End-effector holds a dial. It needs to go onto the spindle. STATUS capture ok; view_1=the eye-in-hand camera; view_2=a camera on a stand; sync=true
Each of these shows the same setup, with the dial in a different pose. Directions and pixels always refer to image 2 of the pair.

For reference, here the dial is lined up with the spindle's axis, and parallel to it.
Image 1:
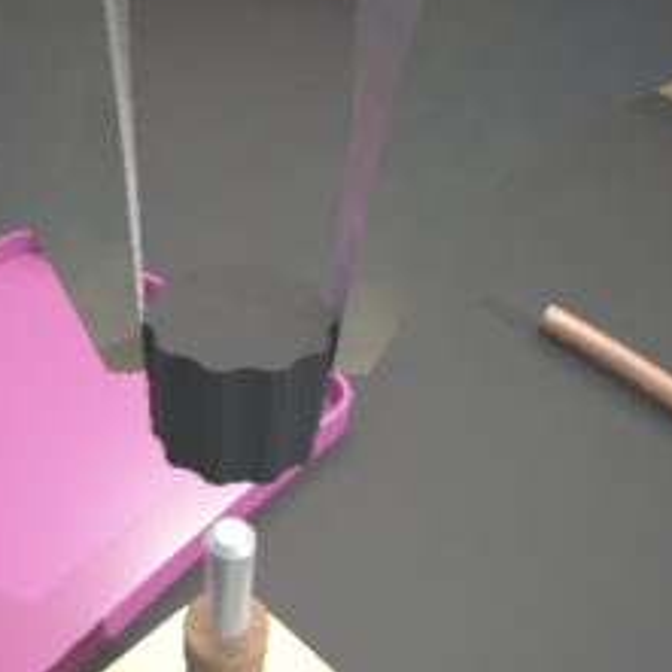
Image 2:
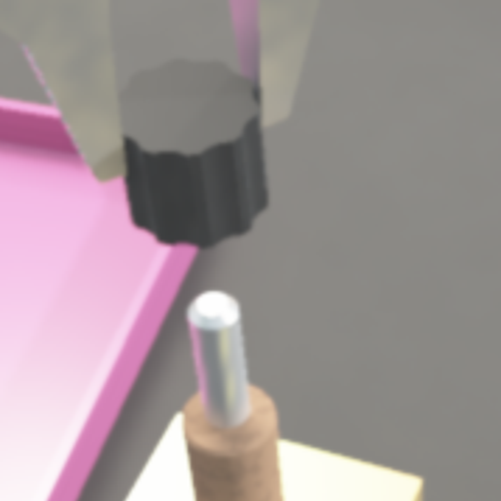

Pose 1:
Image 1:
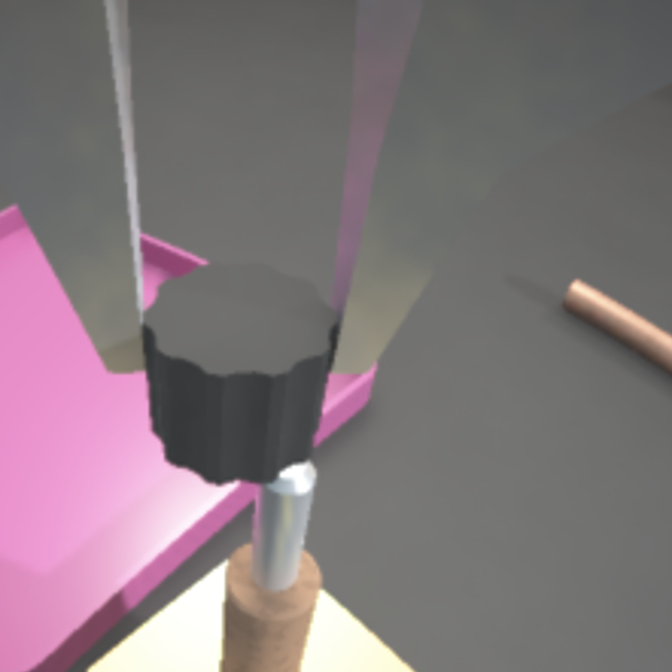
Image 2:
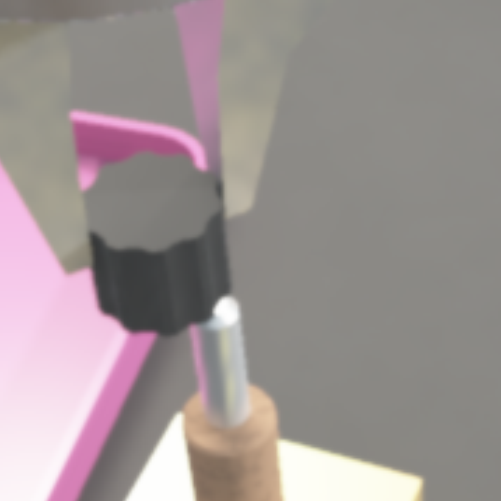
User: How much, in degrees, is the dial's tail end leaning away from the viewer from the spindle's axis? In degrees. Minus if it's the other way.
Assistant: -1
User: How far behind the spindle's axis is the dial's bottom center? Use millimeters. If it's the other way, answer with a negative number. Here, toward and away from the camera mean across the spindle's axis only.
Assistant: -1.6
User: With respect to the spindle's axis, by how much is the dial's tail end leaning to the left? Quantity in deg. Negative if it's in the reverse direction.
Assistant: 0

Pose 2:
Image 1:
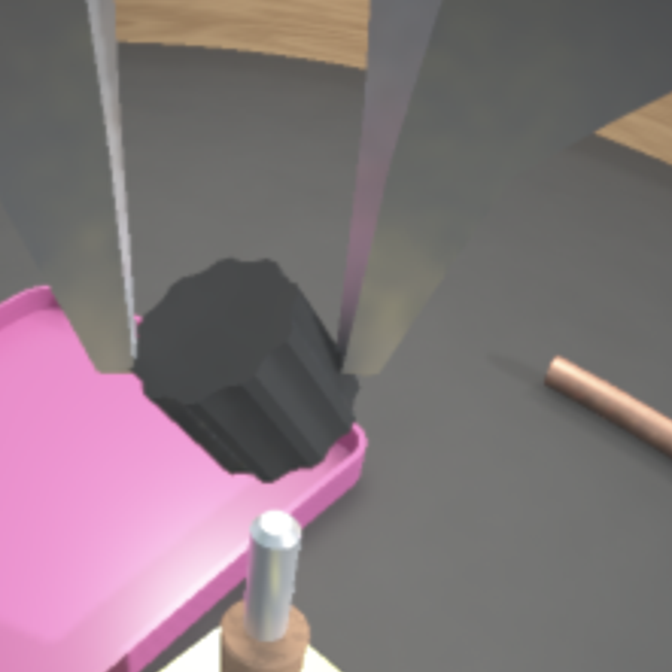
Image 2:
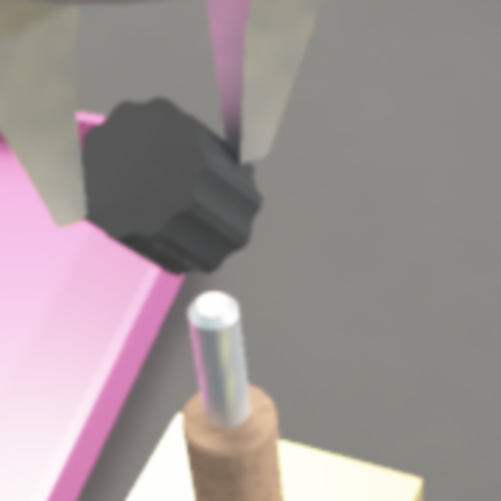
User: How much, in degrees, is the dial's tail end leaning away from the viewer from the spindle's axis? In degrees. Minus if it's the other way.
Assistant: -23
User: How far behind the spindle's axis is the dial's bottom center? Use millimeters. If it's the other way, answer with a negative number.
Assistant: -2.2
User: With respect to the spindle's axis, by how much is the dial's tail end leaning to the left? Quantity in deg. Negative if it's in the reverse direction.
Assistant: 24

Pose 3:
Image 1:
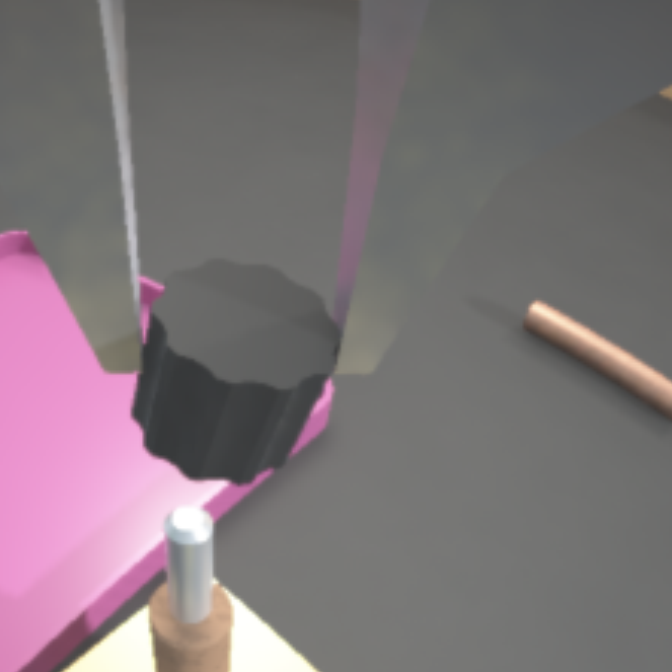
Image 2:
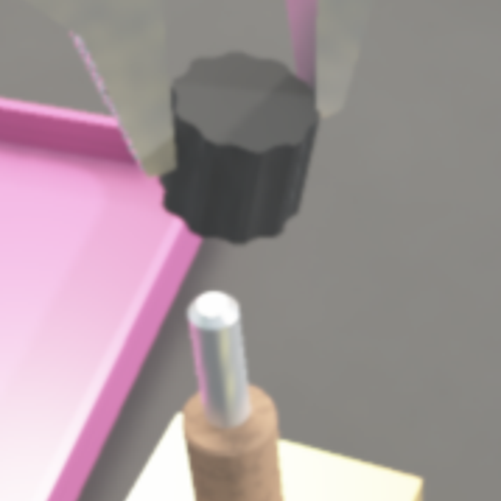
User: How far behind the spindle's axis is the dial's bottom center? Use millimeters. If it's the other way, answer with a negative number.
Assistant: -1.7
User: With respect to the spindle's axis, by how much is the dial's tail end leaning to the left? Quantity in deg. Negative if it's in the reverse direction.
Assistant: -12
